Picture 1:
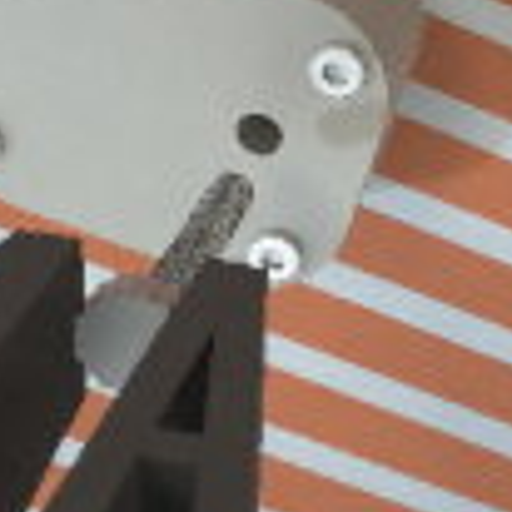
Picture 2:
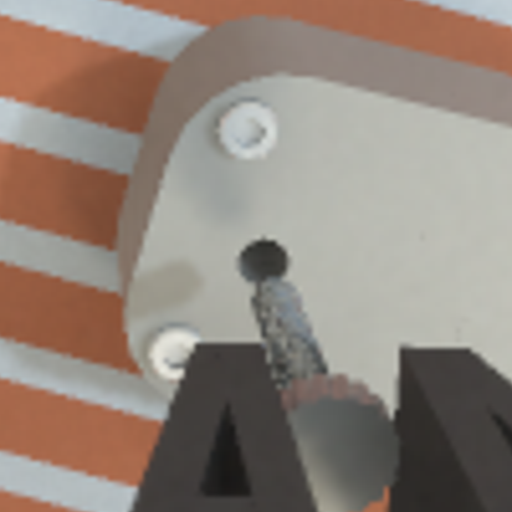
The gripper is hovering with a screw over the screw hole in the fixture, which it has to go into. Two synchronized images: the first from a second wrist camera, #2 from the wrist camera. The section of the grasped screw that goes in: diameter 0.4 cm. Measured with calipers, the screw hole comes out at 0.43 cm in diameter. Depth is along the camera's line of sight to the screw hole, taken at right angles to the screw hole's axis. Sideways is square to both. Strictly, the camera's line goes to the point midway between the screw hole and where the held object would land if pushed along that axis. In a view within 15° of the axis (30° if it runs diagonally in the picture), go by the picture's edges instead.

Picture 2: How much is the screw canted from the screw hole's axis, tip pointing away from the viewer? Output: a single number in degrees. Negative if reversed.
-1
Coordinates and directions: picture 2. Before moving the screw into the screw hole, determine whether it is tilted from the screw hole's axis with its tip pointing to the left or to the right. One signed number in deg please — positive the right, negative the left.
-1
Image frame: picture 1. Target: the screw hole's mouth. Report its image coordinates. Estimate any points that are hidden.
[259, 134]
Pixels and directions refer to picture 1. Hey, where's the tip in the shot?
[233, 190]
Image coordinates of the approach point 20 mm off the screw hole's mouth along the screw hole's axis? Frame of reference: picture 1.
[202, 237]
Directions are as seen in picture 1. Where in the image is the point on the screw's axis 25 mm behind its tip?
[144, 330]
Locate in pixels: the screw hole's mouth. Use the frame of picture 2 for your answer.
[263, 262]
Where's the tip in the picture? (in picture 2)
[275, 299]
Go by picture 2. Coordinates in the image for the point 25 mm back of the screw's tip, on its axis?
[325, 440]
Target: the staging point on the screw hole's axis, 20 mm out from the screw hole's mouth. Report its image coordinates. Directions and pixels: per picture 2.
[291, 359]
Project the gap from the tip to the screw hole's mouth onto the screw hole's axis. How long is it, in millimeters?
9.9 mm
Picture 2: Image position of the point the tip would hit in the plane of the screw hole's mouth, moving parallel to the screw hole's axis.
[262, 254]
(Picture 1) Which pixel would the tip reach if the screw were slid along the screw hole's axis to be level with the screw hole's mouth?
[260, 141]
